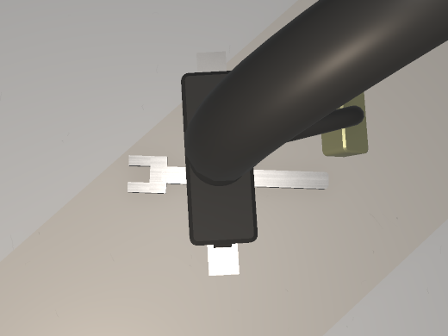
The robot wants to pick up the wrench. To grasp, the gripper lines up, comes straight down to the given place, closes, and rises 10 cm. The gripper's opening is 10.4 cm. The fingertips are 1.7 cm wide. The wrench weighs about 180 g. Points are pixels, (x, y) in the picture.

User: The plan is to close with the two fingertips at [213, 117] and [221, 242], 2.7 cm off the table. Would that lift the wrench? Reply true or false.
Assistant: false
